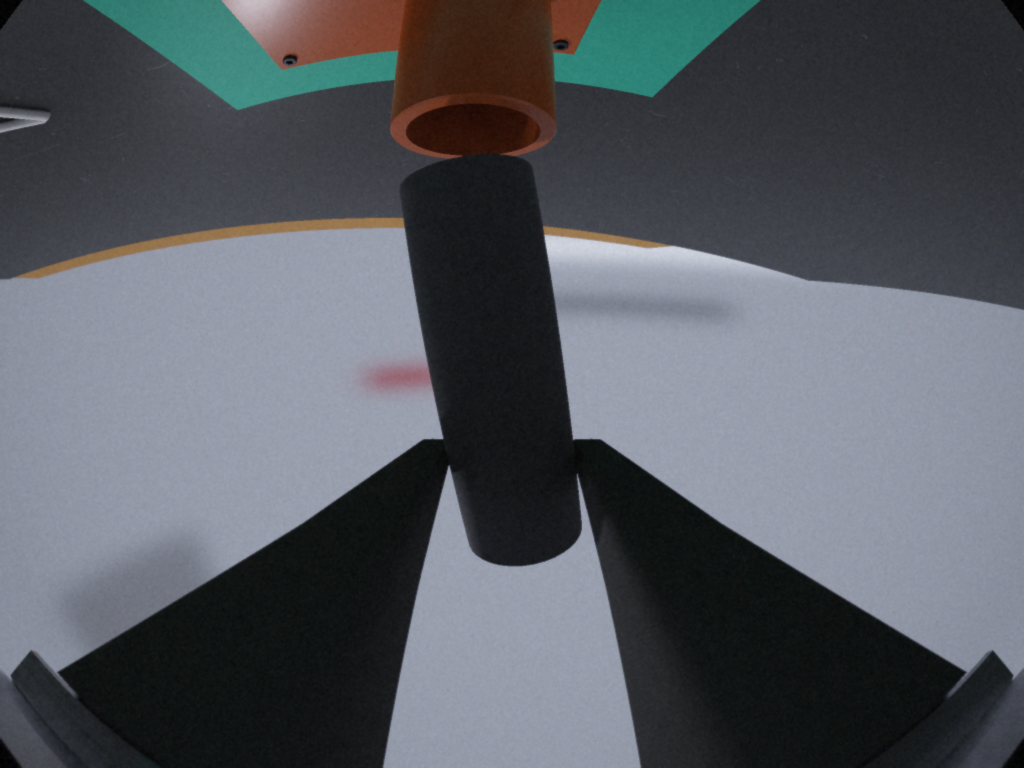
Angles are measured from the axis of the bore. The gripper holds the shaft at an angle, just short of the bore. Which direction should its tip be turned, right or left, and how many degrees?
Right, 8.9 degrees
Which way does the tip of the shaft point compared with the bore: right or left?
Left
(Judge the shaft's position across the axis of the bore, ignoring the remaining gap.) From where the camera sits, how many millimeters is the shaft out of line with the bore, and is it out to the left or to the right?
1.2 mm, to the left
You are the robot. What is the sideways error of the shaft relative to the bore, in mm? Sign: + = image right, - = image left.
-1.2 mm
